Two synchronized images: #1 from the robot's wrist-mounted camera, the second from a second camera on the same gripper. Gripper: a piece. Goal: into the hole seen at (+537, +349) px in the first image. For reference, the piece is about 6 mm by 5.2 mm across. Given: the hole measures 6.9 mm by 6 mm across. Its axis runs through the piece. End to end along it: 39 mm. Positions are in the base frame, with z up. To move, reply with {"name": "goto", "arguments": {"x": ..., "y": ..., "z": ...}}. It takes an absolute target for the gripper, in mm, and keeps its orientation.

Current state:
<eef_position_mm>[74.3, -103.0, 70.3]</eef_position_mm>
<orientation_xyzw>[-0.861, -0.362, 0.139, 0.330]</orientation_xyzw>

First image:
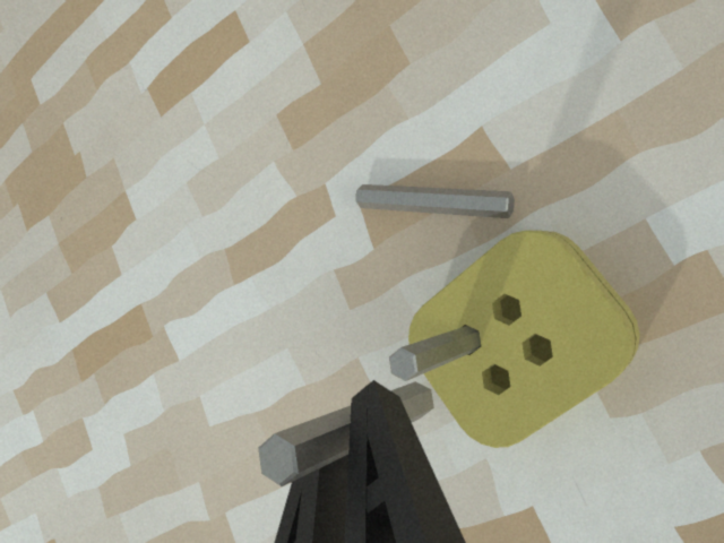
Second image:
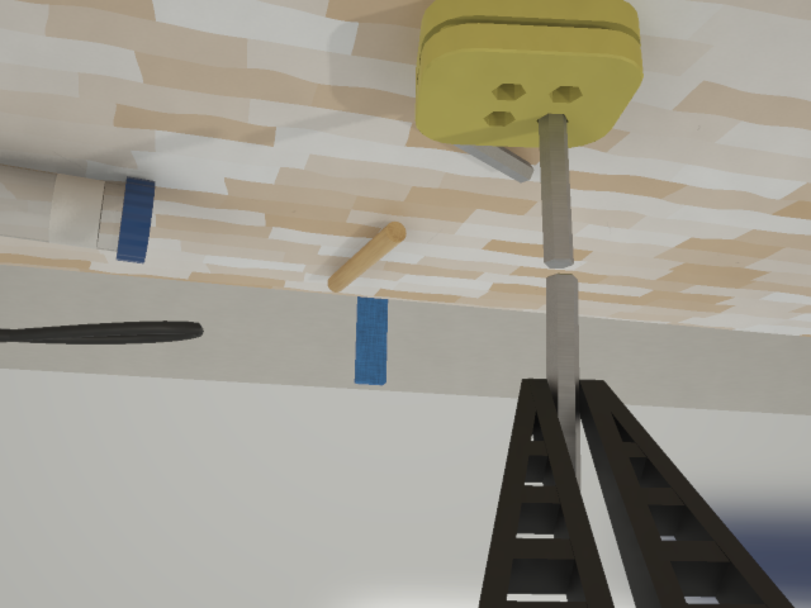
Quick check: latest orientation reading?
[-0.861, -0.362, 0.139, 0.330]

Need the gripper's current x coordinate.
74.3 mm
